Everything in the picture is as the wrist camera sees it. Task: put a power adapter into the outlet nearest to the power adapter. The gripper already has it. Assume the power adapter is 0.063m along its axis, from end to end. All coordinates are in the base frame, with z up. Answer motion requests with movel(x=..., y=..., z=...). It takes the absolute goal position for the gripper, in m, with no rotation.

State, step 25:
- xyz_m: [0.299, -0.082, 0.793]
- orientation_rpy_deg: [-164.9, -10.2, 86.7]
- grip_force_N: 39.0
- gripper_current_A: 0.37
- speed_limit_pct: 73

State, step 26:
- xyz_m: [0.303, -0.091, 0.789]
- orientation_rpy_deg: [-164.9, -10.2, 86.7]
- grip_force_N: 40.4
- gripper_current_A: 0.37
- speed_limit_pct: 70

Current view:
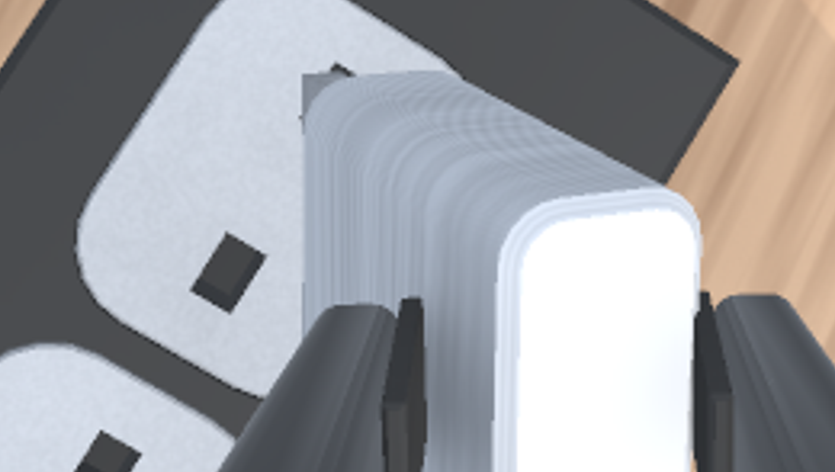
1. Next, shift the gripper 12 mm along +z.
movel(x=0.303, y=-0.091, z=0.801)
